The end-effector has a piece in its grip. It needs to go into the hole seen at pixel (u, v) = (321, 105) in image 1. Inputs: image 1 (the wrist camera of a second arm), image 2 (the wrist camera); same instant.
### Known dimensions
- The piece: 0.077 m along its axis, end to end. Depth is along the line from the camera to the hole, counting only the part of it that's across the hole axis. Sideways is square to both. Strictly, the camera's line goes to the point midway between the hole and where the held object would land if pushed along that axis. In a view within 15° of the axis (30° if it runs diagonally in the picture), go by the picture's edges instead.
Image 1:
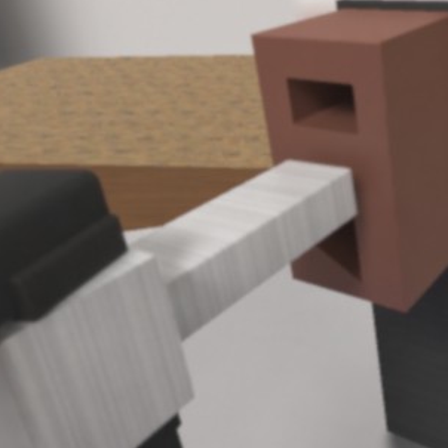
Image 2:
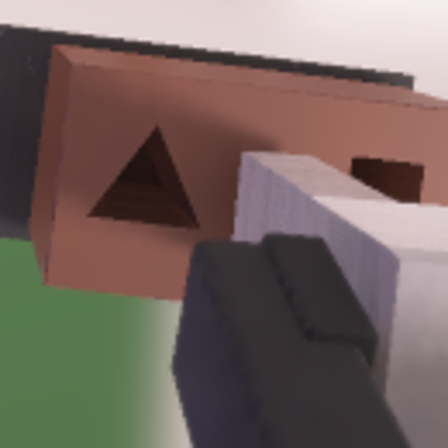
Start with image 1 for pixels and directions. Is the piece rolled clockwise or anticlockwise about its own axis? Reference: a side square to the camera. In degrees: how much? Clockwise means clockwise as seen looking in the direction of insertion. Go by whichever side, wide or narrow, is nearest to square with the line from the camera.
clockwise, 31°
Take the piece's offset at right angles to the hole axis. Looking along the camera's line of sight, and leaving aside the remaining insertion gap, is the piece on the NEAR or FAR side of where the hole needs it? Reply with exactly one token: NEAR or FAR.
FAR
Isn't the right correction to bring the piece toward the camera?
Yes
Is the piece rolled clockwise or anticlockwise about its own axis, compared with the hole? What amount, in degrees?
anticlockwise, 2°
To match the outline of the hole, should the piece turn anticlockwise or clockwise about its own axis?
clockwise
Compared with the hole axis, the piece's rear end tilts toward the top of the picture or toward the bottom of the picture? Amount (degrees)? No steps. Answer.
up, 1°
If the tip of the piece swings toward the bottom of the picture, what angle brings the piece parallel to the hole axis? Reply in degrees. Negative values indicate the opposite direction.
-1
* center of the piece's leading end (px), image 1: (321, 186)
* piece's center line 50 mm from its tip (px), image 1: (141, 298)
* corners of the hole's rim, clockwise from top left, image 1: (286, 77), (352, 84), (358, 134), (293, 125)
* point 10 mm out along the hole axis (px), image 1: (293, 118)
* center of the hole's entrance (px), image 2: (380, 218)
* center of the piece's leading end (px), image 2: (272, 212)
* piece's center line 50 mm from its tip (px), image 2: (400, 312)
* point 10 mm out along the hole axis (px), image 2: (404, 233)
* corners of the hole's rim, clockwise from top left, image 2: (352, 155), (425, 164), (407, 280), (334, 272)
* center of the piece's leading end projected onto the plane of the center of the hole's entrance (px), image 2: (264, 206)
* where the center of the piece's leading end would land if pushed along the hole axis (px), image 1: (332, 179)
